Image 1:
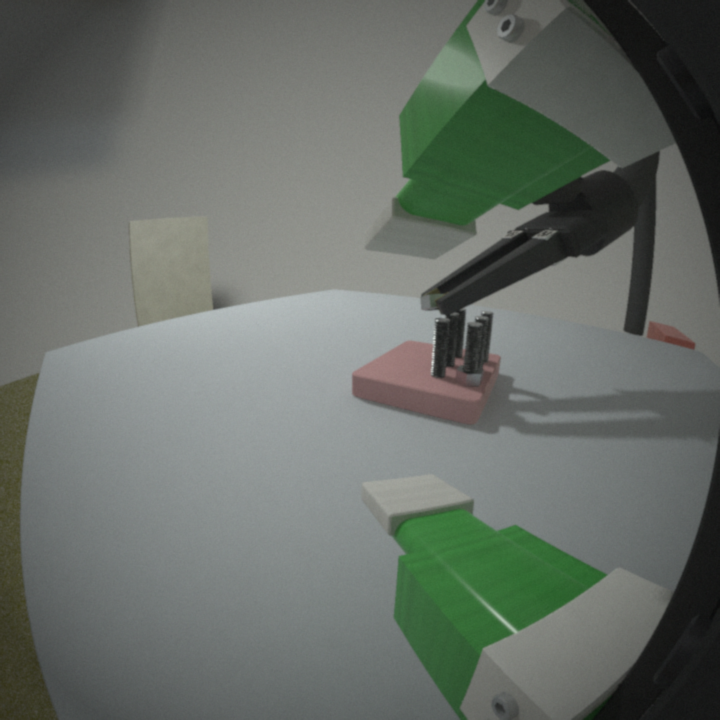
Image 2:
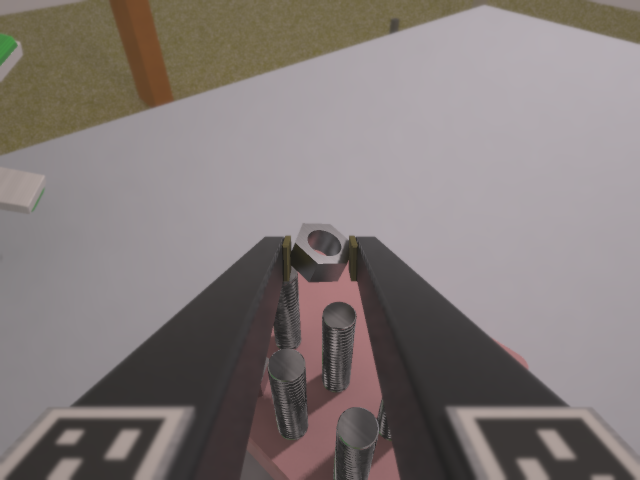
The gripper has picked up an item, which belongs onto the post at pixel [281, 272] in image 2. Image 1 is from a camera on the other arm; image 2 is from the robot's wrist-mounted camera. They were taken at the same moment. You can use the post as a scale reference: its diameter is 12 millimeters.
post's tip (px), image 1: (442, 319)
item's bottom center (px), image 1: (435, 309)
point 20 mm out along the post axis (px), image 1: (443, 292)
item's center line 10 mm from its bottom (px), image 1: (434, 296)
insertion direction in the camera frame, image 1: [0.00, 0.94, 0.33]
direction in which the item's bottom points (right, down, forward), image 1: [0.07, 1.00, 0.02]
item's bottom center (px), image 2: (315, 261)
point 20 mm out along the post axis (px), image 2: (278, 233)
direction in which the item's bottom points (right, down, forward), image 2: [-0.31, 0.69, 0.65]
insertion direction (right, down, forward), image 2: [0.00, 0.72, 0.69]
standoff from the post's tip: 5.3 mm
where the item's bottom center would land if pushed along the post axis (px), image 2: (315, 271)
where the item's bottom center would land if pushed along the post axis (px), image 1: (434, 315)
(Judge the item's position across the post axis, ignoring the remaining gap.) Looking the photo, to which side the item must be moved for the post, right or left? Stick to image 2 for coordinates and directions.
Left
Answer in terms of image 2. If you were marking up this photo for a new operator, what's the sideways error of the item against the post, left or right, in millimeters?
Right, 12.6 mm
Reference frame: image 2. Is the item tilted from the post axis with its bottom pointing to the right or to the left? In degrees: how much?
left, 18°
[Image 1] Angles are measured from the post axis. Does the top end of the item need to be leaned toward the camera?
Yes
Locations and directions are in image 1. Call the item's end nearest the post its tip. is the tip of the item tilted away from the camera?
no
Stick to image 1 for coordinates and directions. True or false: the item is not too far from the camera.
False
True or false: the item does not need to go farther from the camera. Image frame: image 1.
True
